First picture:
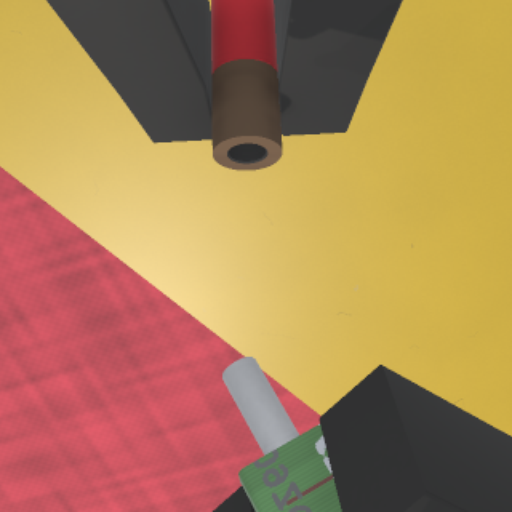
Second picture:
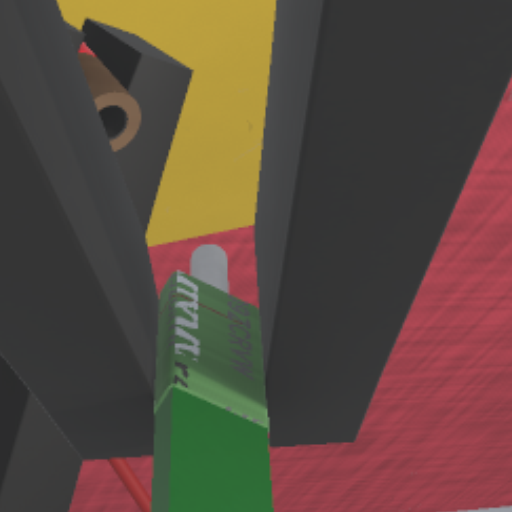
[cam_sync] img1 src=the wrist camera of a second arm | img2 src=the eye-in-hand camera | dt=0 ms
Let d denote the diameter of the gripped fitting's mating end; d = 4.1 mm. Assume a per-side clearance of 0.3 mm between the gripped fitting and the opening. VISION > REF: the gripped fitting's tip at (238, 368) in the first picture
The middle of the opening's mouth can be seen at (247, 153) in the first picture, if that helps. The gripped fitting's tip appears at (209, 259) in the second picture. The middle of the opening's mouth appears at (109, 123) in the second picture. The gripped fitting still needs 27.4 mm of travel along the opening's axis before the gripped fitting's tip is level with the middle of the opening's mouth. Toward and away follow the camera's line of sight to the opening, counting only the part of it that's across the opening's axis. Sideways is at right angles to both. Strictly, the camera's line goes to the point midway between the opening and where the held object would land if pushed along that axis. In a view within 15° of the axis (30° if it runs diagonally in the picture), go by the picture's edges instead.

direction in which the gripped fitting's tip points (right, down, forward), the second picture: [0.01, -0.52, 0.85]
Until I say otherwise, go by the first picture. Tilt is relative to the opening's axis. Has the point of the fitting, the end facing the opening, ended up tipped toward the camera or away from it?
Away from it
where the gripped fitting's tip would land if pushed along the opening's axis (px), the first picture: (233, 145)
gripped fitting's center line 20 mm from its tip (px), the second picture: (210, 353)
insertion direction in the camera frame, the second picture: [-0.43, -0.58, 0.69]
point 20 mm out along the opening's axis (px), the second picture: (178, 205)
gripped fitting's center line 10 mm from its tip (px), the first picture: (284, 449)
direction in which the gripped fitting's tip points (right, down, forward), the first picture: [-0.48, -0.66, 0.58]
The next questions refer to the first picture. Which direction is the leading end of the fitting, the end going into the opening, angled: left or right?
left
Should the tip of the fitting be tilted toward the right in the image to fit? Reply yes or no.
yes
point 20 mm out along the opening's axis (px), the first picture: (252, 308)
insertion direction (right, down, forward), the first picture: [-0.03, -0.83, 0.56]
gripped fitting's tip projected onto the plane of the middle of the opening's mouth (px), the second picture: (112, 141)
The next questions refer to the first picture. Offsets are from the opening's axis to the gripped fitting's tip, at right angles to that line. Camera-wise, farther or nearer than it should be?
Nearer
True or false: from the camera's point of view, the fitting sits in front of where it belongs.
True
